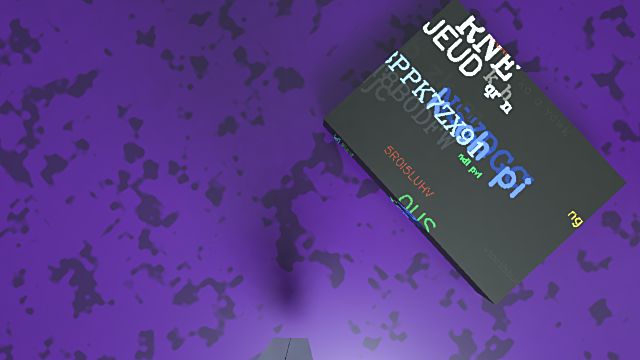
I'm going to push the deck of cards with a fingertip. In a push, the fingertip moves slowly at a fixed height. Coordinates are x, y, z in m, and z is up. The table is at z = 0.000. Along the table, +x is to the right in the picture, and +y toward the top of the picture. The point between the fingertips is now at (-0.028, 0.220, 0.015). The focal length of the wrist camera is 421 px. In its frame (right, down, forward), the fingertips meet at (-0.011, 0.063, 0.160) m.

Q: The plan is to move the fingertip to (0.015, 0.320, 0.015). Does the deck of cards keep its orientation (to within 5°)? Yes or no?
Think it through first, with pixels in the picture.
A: The push goes from (291, 346) to (403, 84).
In the picture, it goes mostly up.
The center of mass is at (466, 152). Projected to the push's height, it's at (471, 151).
The push's line passes left of the center of mass.
Pushing up, left of the center of mass, turns it clockwise.
Answer: No

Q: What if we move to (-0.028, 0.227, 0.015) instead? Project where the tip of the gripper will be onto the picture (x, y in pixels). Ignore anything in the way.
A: (291, 329)

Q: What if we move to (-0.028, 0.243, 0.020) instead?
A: (290, 290)

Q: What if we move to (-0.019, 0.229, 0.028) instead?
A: (314, 334)
